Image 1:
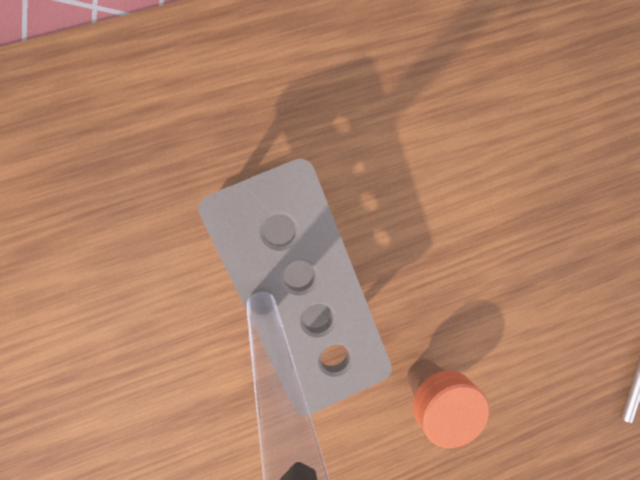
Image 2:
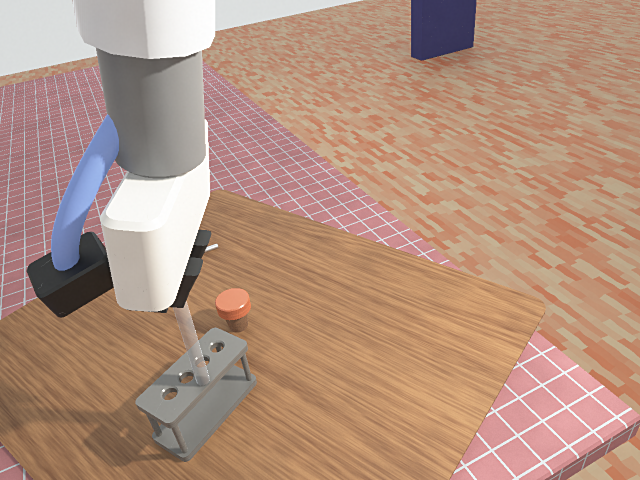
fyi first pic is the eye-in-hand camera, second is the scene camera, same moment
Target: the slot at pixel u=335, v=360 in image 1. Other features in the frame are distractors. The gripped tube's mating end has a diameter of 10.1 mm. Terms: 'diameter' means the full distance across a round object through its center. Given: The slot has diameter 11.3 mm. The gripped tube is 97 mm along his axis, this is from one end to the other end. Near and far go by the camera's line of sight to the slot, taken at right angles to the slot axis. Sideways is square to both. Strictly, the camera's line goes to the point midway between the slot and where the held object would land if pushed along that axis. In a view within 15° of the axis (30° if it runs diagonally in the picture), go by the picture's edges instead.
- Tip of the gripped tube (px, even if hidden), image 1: [261, 304]
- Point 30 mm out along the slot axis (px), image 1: [357, 412]
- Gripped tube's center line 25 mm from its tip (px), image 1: [268, 338]
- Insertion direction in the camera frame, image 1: [-0.17, -0.18, 0.97]
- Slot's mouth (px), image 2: [216, 346]
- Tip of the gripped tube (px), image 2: [203, 381]
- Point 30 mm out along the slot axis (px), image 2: [208, 320]
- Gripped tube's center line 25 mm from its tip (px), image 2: [196, 357]
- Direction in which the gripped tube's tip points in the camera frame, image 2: [0.10, 0.85, 0.51]
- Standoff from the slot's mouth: 1 mm
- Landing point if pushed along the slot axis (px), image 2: [203, 381]
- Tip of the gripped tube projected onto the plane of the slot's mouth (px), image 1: [261, 303]
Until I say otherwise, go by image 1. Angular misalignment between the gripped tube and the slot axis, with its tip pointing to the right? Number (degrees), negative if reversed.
-3
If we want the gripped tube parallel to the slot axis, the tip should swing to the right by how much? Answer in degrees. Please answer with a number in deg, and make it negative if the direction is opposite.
3
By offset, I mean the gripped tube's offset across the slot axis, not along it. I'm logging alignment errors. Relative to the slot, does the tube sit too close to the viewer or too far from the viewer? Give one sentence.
It sits too close to the viewer.
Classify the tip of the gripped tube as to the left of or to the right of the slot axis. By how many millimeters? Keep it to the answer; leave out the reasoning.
21 mm left
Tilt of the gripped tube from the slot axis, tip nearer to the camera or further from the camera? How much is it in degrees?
3° nearer
